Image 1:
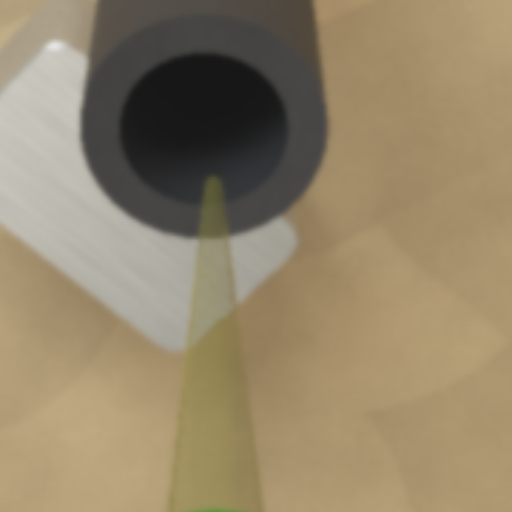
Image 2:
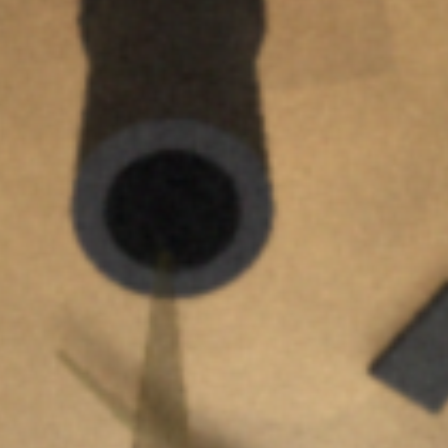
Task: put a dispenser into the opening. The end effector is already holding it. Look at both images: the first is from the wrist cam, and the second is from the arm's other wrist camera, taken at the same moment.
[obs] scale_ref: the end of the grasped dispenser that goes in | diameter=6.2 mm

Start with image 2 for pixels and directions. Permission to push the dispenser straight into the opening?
Yes. It's lined up and straight, so slide it straight in.
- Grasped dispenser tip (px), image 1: (213, 183)
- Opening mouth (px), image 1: (203, 130)
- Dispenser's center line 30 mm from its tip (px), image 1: (214, 397)
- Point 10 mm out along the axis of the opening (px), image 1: (203, 186)
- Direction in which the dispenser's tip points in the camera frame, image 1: [0.00, -0.48, 0.88]
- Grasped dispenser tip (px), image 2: (164, 255)
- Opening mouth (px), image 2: (172, 212)
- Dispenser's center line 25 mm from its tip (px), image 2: (162, 404)
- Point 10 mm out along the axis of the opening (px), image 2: (172, 260)
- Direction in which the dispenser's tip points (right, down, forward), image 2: [0.00, -0.48, 0.88]
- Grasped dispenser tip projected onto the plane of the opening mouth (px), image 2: (164, 209)
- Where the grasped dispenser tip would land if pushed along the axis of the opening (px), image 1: (213, 130)

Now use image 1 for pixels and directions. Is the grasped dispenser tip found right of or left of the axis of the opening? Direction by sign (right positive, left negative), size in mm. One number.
+0.8
